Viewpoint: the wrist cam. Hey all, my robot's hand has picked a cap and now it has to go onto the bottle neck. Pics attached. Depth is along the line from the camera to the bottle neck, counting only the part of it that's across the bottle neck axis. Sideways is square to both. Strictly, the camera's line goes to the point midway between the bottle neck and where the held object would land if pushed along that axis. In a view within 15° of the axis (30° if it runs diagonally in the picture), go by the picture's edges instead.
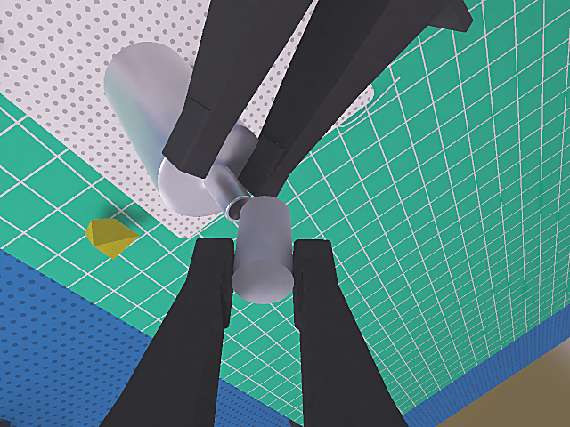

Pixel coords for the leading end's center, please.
(265, 216)

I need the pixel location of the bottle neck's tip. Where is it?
(240, 209)

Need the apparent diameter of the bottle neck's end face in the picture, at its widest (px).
33 px

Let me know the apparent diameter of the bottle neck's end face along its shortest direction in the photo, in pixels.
21 px

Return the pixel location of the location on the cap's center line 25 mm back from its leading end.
(263, 271)

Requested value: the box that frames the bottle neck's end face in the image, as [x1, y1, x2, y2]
[225, 196, 254, 221]

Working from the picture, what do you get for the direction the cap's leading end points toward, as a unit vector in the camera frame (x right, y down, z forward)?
[-0.02, -0.59, 0.81]

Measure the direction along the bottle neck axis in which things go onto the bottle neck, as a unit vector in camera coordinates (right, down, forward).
[-0.52, -0.61, 0.60]

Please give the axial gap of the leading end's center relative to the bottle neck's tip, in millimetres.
6 mm

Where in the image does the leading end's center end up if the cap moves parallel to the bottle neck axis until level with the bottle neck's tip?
(256, 204)

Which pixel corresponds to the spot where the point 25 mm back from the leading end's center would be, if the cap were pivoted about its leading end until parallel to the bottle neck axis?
(308, 270)

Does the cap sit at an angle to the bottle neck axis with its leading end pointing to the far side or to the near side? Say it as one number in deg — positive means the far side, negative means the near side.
22

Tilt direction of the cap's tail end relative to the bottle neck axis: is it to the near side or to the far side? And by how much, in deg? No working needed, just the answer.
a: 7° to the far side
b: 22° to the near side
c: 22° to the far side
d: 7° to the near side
b

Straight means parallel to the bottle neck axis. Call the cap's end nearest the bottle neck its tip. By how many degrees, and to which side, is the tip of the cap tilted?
23° to the right

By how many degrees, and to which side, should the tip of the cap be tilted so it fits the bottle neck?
23° to the left

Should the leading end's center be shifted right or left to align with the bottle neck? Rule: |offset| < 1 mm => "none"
Left

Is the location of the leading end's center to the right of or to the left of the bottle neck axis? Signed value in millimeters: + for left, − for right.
-5

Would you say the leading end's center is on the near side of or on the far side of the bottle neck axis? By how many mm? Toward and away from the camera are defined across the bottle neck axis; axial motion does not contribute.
Far side, 3 mm
